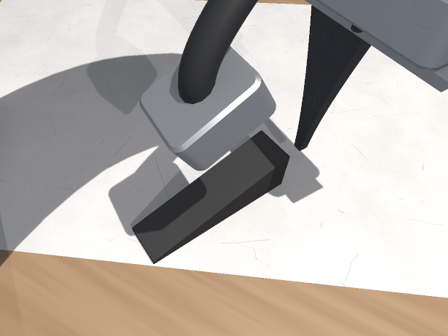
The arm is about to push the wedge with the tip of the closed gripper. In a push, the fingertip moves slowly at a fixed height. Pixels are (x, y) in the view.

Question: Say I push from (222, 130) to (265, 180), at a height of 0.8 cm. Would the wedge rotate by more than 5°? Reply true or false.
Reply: true
